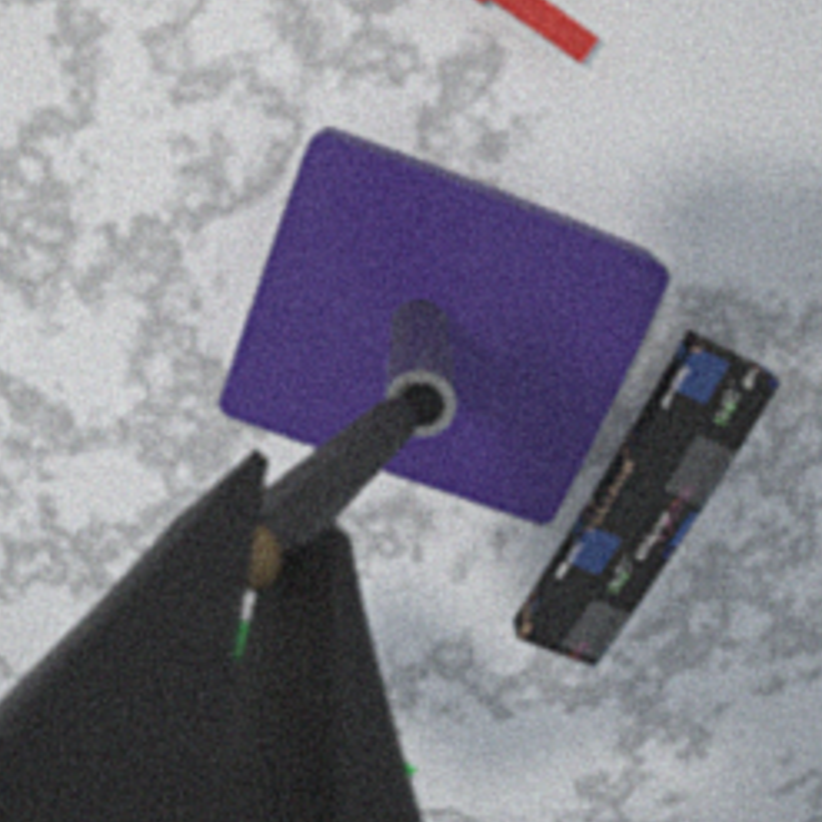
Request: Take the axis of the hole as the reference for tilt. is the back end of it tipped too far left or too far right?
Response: left
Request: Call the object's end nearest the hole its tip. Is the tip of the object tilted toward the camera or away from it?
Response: away
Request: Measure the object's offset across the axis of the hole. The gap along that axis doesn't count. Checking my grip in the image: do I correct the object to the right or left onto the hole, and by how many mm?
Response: Right, 6 mm
